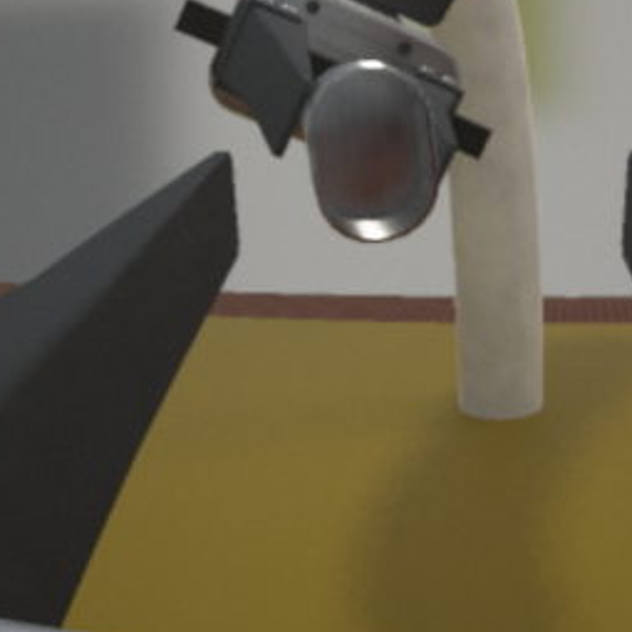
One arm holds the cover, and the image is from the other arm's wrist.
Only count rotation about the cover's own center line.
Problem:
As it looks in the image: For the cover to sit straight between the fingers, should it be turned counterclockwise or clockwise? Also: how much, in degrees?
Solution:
clockwise, 32°

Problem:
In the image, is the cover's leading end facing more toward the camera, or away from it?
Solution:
toward
